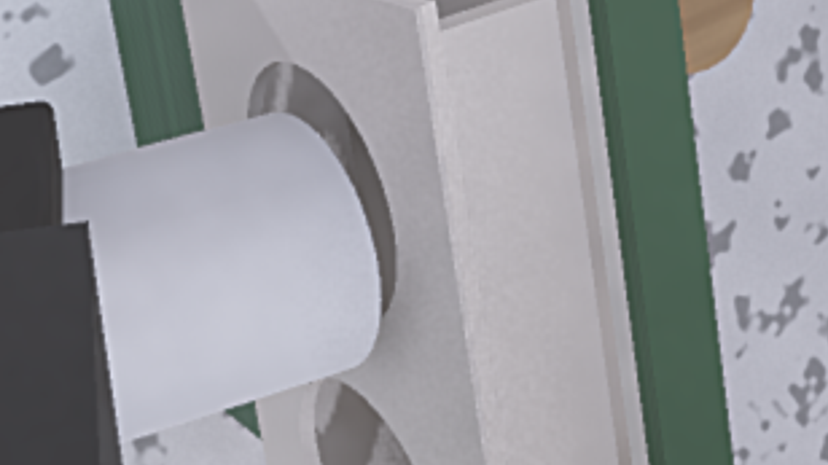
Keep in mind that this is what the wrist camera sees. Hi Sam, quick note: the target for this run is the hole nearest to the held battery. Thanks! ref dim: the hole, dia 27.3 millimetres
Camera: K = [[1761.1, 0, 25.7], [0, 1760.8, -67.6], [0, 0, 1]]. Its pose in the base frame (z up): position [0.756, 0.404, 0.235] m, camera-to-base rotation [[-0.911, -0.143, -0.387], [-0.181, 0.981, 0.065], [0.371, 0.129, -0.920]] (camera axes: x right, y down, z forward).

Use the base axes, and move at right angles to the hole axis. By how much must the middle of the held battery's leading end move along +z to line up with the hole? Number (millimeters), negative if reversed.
0
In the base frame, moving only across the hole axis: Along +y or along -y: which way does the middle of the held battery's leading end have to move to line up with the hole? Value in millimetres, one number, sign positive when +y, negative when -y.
-4
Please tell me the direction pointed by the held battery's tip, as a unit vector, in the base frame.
[-0.94, -0.34, 0.00]
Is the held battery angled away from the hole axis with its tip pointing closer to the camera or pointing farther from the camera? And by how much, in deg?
farther, 1.5°
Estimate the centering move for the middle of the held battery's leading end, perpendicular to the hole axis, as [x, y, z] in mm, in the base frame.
[1.7, -3.8, -0.5]
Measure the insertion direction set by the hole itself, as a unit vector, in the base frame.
[-0.92, -0.39, 0.00]
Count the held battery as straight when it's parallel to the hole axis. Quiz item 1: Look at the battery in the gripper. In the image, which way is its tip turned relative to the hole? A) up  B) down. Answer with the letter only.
B
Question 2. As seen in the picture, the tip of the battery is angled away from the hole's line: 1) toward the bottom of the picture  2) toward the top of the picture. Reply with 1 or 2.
1
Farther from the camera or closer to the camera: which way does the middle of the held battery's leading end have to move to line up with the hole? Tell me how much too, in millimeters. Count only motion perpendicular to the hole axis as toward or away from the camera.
closer, 1 mm
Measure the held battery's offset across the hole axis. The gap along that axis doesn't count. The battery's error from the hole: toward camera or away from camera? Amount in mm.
Away from camera, 1 mm.
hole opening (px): [317, 192]
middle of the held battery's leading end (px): [310, 238]
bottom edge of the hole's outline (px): [368, 324]
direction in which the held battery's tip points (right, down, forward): [0.92, -0.19, 0.34]
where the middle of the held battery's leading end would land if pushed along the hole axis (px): [326, 232]
